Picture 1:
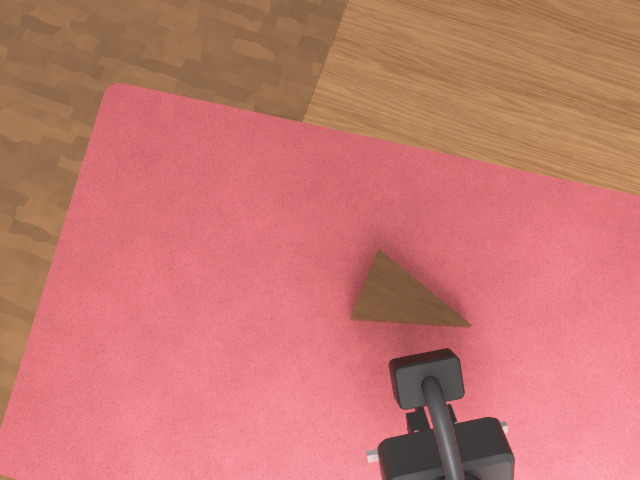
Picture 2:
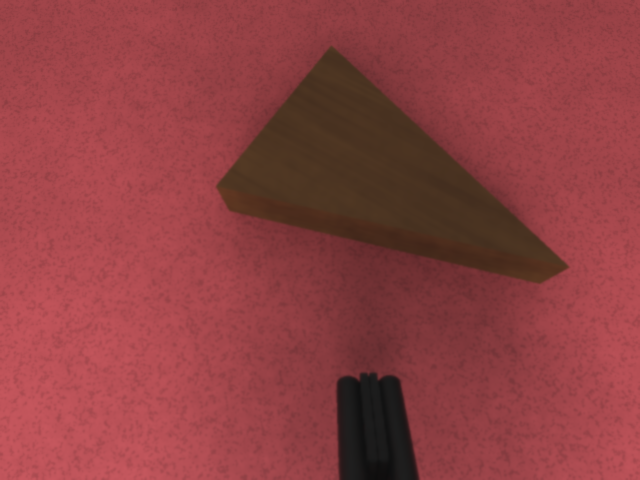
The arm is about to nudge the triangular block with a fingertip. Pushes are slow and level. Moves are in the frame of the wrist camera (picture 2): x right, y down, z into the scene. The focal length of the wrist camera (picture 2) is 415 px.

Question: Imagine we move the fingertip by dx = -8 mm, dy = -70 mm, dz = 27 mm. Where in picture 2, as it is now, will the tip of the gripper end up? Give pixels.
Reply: (335, 166)

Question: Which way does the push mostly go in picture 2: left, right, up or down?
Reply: up

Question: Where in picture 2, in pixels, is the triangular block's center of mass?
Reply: (362, 171)

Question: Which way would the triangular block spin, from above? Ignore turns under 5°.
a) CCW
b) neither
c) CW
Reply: c

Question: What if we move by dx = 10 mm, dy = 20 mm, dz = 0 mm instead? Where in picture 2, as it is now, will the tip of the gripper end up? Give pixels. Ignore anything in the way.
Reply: (402, 462)

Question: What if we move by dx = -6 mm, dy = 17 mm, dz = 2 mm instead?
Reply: (346, 447)
